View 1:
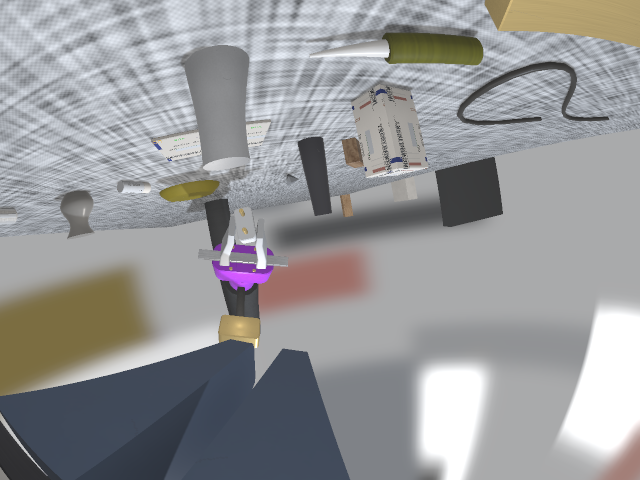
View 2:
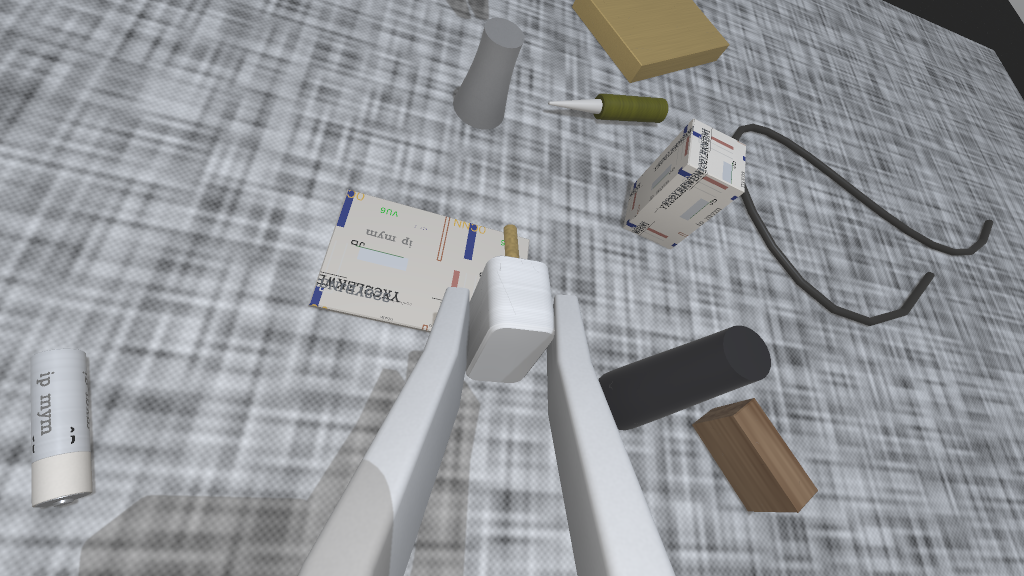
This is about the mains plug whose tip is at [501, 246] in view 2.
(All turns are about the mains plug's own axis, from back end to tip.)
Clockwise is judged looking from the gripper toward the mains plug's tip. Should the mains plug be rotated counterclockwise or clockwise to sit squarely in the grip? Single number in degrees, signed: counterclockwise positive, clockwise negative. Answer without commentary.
+16
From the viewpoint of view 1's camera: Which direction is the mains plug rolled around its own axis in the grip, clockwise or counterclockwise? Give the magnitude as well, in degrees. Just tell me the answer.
16° counterclockwise
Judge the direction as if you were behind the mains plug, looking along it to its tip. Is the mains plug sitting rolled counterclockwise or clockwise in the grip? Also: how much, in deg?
16° clockwise
